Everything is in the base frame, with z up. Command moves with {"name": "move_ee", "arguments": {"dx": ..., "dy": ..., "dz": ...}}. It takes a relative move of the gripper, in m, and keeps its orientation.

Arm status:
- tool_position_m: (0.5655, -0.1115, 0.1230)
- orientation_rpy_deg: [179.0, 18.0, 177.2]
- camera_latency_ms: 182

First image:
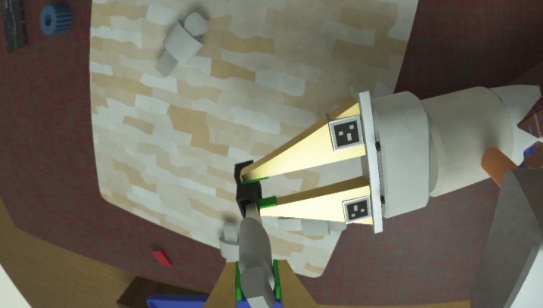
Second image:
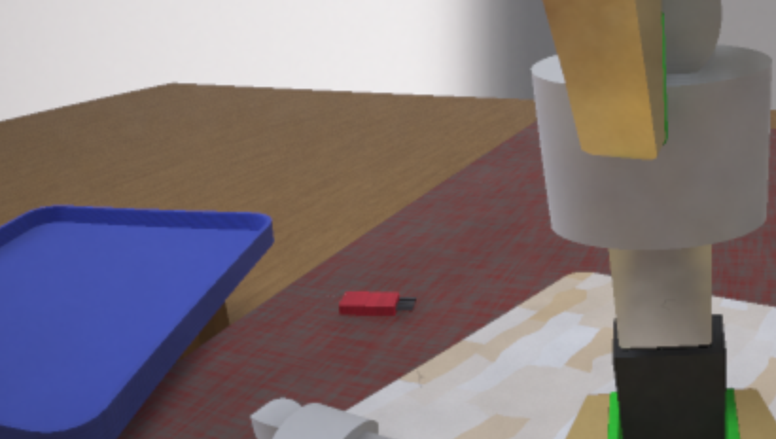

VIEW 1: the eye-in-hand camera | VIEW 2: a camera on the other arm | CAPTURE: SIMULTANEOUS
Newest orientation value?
[179.0, 18.0, 177.2]
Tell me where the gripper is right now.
(0.5655, -0.1115, 0.1230)
